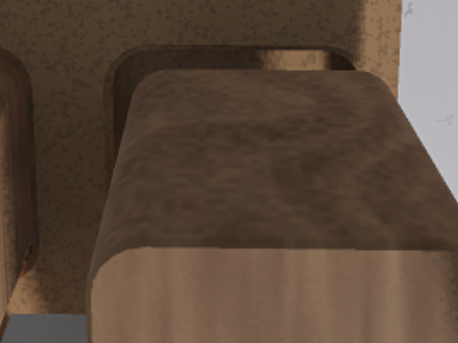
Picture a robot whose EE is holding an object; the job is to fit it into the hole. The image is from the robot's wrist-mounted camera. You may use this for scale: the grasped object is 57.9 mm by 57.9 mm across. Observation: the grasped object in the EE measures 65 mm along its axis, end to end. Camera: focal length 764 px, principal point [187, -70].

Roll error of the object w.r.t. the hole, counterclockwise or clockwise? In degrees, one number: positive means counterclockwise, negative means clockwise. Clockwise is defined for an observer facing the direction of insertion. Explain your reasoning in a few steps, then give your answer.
Across its leading end, its midline runs from [137, 188] to [385, 190]
Matched to the hole, that would run from [137, 188] to [385, 190]
So it's rolled about 0°
Final answer: 0
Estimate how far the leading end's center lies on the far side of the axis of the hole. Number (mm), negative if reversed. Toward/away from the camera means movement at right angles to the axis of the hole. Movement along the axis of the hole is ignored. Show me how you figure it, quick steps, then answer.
Leading end at [260, 189], hole at [235, 170]
Gap along the axis ≈ 10.4 mm
Pushed straight in, it lands at [257, 167]
Its miss has a component of 1.1 px toward the camera
Scale that way ≈ 3.85 px/mm
Offset = 1.1 / 3.85 = 0.3 mm
Final answer: -0.3
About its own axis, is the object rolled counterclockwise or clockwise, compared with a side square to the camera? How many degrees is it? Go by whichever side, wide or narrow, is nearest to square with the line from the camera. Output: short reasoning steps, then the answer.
Across its leading end, its midline runs from [137, 188] to [385, 190]
Square to the camera, that would run from [138, 202] to [385, 176]
So it's rolled about 7° clockwise
Final answer: 7° clockwise
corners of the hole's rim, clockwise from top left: [110, 52], [363, 53], [354, 281], [116, 278]
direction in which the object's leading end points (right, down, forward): [0.03, -0.19, 0.98]
